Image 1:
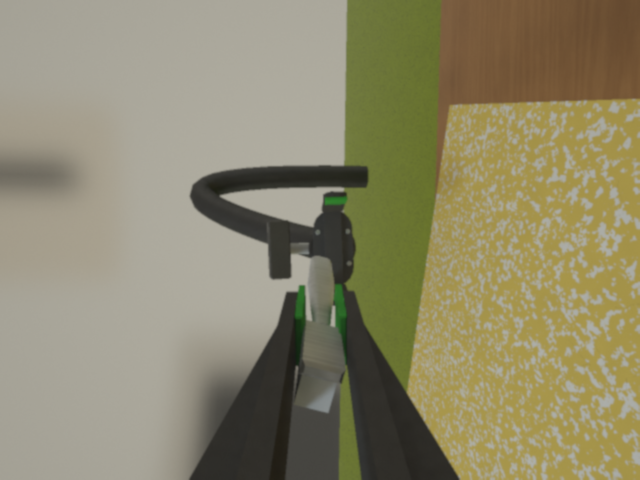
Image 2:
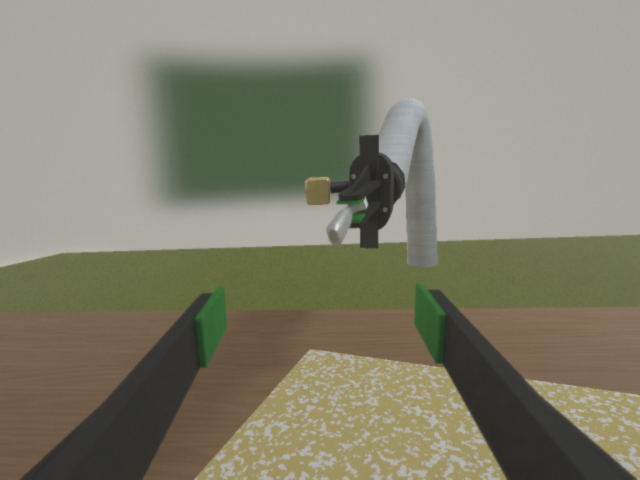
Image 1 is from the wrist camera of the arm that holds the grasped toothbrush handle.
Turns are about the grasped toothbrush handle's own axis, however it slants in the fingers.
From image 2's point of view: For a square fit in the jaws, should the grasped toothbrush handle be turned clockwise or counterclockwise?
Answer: clockwise
